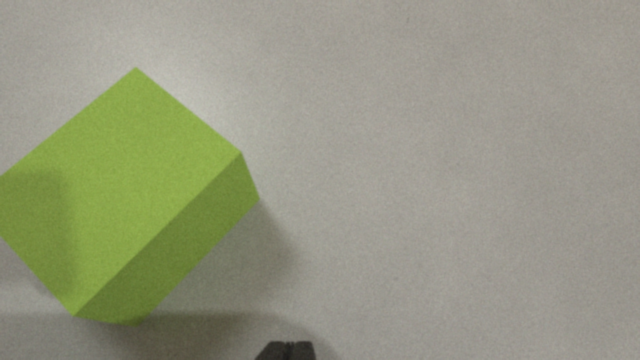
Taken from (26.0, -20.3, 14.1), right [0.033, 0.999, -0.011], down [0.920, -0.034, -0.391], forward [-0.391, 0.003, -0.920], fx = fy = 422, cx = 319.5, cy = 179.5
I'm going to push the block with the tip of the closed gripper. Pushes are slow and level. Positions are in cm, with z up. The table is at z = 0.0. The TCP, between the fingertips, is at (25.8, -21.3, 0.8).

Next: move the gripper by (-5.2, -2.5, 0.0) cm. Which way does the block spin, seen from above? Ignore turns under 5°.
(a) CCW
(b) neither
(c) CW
a
